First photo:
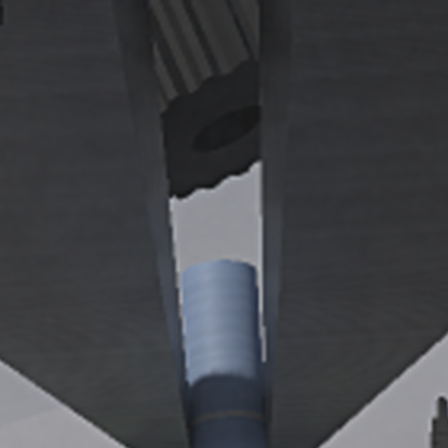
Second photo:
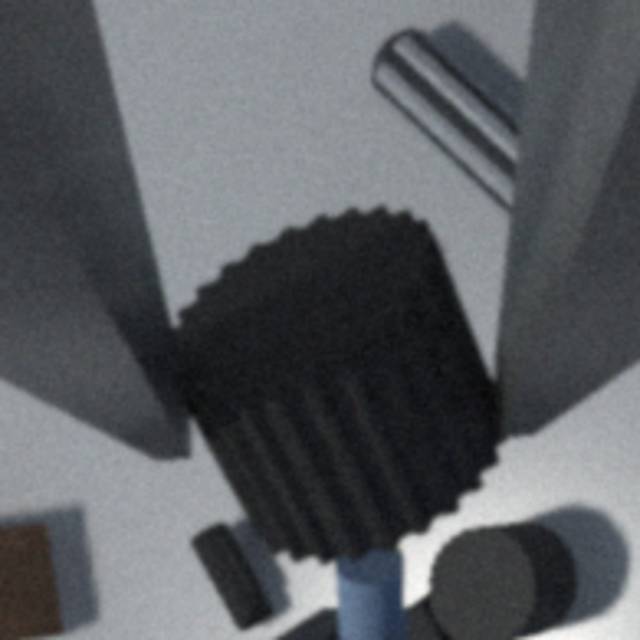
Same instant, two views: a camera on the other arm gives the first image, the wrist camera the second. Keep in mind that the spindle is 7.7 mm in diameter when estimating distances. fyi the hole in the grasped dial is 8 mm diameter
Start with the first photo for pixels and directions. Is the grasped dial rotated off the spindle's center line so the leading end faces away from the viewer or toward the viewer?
away
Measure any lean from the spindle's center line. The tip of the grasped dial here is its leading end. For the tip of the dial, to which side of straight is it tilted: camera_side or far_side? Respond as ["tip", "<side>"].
["tip", "far_side"]
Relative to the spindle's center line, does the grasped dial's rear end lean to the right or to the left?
left
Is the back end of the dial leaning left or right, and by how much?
Left, 21°
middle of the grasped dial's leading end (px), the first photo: [227, 129]
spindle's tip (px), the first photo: [219, 275]
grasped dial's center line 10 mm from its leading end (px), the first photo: [185, 33]
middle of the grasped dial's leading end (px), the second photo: [377, 469]
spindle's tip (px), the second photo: [369, 560]
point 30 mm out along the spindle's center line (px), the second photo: [357, 332]
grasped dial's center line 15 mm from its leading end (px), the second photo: [319, 347]
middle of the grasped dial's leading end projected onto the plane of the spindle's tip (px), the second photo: [381, 567]
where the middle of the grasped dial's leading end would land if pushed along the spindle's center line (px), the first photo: [236, 272]
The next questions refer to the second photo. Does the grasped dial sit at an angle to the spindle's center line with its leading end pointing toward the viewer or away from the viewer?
toward
